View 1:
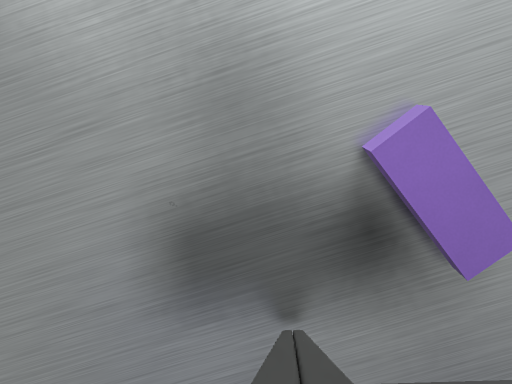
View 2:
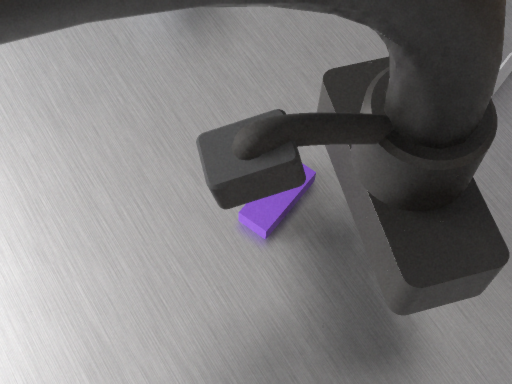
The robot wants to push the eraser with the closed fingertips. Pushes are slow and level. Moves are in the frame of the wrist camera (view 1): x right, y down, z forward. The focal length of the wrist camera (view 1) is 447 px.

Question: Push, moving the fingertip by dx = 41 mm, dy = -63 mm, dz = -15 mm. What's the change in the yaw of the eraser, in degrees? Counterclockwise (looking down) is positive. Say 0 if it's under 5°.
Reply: -34

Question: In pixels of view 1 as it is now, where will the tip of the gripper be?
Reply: (424, 153)

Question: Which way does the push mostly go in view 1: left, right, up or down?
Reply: up
